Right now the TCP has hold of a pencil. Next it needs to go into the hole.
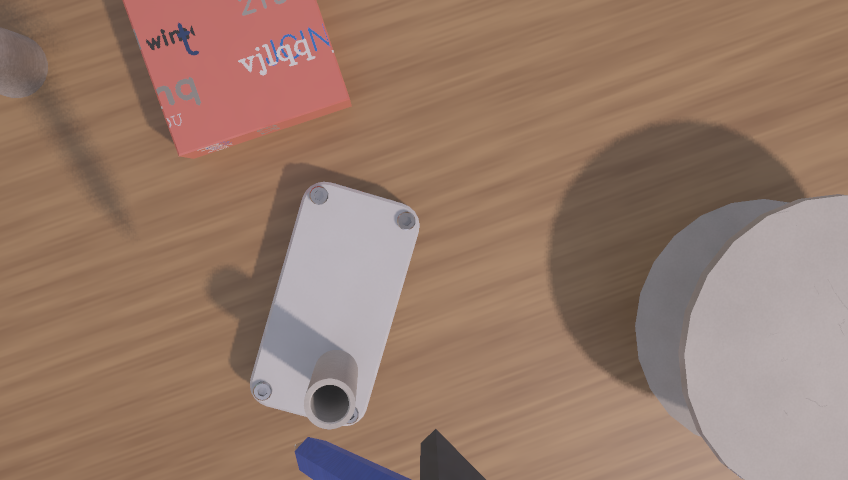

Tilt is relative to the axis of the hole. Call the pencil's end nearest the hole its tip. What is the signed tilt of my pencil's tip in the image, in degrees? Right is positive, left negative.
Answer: -13°

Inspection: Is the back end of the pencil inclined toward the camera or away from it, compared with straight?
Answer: The back end is inclined 15° toward the camera.

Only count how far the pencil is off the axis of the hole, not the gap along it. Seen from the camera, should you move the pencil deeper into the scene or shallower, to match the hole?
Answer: Shallower

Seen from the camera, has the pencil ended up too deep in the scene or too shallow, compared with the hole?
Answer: Too deep
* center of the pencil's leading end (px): (296, 445)
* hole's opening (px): (329, 404)
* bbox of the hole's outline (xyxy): [310, 385, 348, 422]
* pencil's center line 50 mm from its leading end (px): (344, 473)
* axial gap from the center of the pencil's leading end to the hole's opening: 37 mm
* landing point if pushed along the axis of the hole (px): (308, 405)
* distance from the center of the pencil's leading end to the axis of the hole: 6 mm
